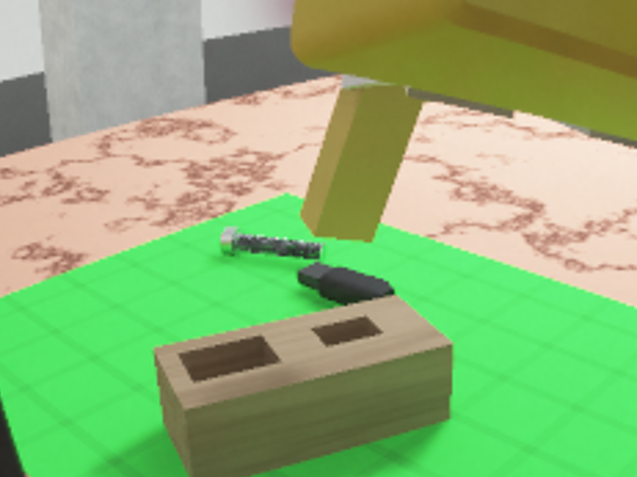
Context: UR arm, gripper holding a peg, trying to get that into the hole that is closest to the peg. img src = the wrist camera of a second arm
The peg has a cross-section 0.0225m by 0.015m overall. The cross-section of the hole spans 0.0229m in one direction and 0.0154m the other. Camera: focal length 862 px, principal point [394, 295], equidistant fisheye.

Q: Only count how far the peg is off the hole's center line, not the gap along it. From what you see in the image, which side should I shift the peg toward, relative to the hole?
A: The right
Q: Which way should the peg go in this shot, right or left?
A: It should go right.
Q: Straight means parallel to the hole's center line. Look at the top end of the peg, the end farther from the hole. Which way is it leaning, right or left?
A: Right
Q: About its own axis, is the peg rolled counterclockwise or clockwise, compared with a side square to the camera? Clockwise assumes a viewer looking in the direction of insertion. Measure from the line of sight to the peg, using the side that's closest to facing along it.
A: counterclockwise
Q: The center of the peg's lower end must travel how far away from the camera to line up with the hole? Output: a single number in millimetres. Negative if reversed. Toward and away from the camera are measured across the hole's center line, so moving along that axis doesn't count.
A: 2
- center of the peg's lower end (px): [335, 228]
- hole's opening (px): [347, 330]
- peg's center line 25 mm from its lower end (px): [358, 163]
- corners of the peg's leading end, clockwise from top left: [299, 215], [356, 221], [372, 242], [313, 236]
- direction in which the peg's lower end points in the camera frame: [-0.32, 0.84, 0.44]
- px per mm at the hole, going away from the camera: 1.3
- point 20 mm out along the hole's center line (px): [346, 281]
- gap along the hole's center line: 41 mm
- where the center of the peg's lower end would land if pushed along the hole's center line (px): [337, 334]
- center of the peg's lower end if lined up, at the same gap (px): [345, 226]
